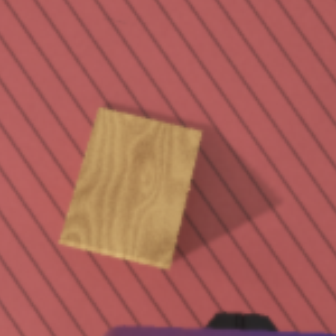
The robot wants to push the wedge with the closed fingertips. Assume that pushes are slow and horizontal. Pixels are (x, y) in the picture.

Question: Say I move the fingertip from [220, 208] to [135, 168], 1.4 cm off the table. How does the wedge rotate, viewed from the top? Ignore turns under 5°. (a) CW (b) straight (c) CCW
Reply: c
